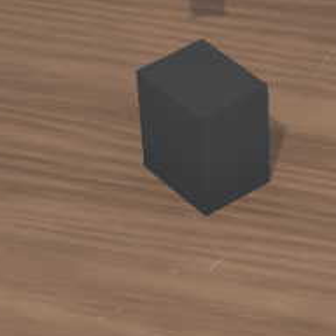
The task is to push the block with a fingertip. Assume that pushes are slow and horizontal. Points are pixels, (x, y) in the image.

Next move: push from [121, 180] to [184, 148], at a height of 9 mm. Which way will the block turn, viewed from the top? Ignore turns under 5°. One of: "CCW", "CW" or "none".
CW

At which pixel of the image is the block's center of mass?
[204, 126]

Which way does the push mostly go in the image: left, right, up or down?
right
